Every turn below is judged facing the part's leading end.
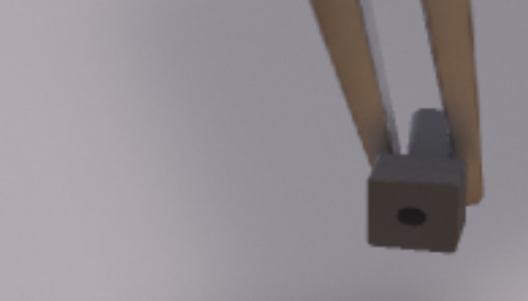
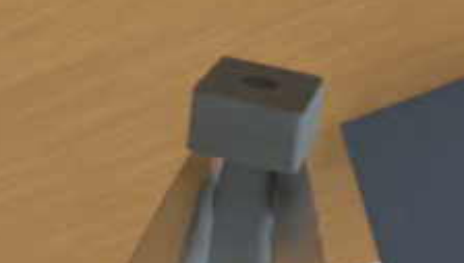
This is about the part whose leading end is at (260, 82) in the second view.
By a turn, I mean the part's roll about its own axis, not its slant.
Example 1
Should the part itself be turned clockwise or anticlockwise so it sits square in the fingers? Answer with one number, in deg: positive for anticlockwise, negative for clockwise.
12
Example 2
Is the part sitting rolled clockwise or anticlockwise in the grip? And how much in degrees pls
12° clockwise
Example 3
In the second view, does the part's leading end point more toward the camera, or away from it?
toward
